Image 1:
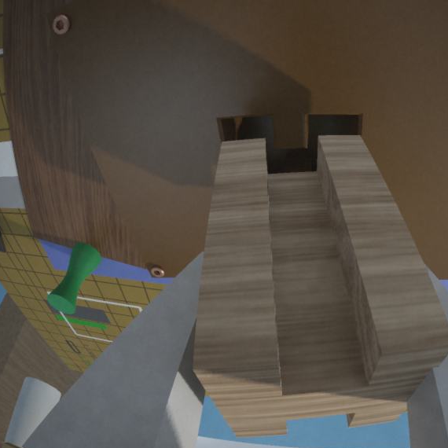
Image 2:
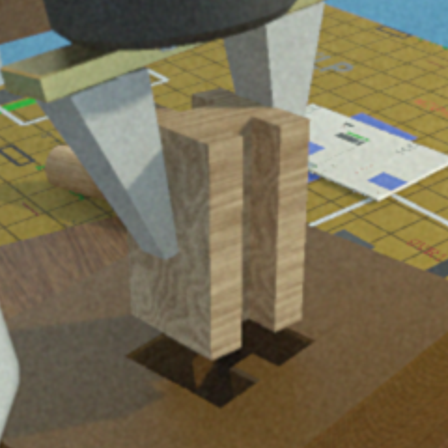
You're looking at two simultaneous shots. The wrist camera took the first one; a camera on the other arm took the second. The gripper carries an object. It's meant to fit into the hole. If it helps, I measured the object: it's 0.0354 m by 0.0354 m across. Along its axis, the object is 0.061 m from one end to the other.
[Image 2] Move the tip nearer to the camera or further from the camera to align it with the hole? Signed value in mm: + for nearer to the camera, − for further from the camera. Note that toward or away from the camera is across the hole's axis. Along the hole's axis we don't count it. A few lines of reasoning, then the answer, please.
Image 2: tip at [217, 316], hole at [220, 348]
Image 1: tip at [292, 192], hole at [292, 174]
Let g be the gap along the axis, d the offset away from image 2's camera, and s the offset to the right in image 2
s ≈ 0.2 mm
In image 2 it looks 9.5 mm out along the axis: 0.81 g + 0.58 d = 9.5
In image 1 it looks 5.2 mm out along the axis: 0.54 g - 0.72 d + 0.43 s = 5.2
Solving: g = 10.9 mm, d = 1.1 mm
Answer: 1.1

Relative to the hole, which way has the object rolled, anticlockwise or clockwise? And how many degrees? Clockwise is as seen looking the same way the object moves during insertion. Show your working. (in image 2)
Across its tip, its midline runs from [170, 336] to [260, 299]
Matched to the hole, that would run from [172, 337] to [258, 298]
So it's rolled about 3° clockwise
Answer: 3° clockwise

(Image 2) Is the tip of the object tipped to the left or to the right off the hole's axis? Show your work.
Tip at [217, 316]
50 mm back along its center line: [216, 154]
If it were straight, that would be at [195, 161]
The difference has a component of 21.5 px to the right
At about 3.75 px/mm, that's 21.5 / 3.75 = 5.7 mm
Its rear end leans asin(5.7 / 50) = 7° that way, so its tip points to the left
Answer: left

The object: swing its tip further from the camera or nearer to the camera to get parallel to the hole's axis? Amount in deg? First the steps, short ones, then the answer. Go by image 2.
If it were straight, the object would be seen about 56° from end-on
It's seen about 62° from end-on
Its rear end leans 62 - 56 = 6° further from the camera, so its tip points nearer to the camera
Answer: 6° further
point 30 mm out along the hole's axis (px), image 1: [284, 239]
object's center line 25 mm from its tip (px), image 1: [301, 254]
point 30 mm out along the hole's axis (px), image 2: [208, 263]
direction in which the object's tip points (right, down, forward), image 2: [-0.07, 0.84, 0.54]
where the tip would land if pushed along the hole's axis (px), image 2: [221, 346]
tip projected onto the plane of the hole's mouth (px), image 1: [294, 172]

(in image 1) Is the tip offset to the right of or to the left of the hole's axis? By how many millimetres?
0.7 mm right

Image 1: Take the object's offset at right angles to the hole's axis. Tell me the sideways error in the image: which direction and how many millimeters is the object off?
Right, 0.7 mm
